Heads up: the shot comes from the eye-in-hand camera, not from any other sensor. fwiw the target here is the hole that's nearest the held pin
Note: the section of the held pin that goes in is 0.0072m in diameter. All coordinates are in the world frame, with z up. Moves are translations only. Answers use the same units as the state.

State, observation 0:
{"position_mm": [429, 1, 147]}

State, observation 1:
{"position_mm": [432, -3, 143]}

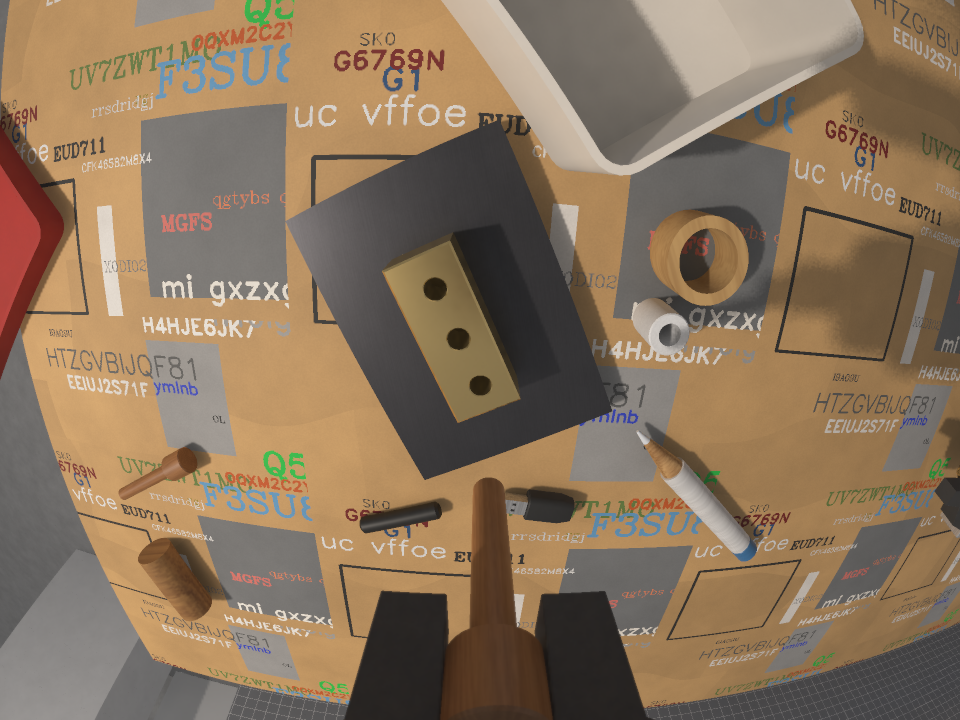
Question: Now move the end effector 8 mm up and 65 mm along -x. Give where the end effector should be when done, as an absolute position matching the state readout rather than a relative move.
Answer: [367, -3, 151]
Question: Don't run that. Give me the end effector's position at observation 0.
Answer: [429, 1, 147]
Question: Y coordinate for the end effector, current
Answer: -3 mm
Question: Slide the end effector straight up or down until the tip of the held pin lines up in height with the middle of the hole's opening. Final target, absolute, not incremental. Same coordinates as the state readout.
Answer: [432, -3, 74]
